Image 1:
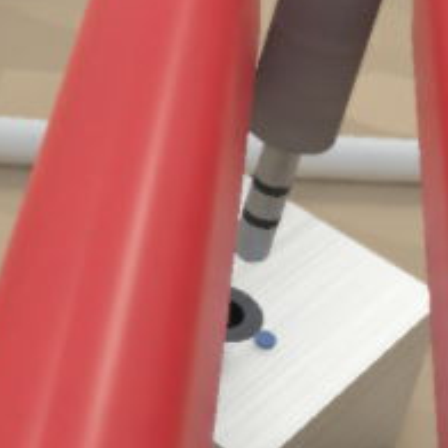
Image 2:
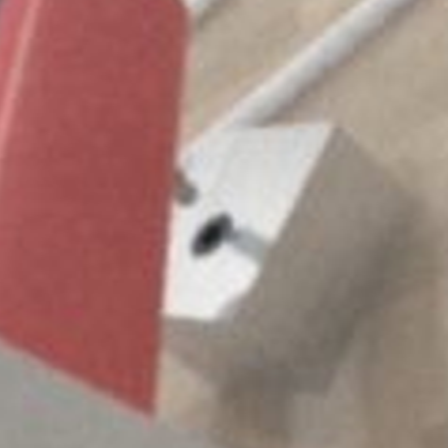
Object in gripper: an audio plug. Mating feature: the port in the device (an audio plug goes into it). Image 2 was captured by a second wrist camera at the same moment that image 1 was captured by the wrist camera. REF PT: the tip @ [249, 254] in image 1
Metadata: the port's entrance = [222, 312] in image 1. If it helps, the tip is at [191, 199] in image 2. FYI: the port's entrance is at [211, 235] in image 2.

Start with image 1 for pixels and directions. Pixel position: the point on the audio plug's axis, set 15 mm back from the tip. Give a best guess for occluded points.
[292, 116]
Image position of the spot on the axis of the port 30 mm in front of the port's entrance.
[296, 28]
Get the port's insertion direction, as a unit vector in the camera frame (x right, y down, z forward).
[-0.23, 0.90, 0.36]
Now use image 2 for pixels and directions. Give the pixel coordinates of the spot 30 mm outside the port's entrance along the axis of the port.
[58, 99]
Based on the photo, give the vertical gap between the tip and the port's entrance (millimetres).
5.6
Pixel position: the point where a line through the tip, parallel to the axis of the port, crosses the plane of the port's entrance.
[218, 223]
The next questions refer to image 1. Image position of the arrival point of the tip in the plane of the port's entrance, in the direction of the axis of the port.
[236, 303]
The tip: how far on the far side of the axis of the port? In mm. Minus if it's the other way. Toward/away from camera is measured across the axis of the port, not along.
1.8
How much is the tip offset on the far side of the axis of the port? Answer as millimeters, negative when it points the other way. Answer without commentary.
1.8
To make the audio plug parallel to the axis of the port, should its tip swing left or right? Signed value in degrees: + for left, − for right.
-2
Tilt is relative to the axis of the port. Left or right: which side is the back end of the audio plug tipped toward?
Right
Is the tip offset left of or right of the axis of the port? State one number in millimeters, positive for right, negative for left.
1.0
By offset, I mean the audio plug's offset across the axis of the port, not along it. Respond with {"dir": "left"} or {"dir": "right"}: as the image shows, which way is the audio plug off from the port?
{"dir": "right"}
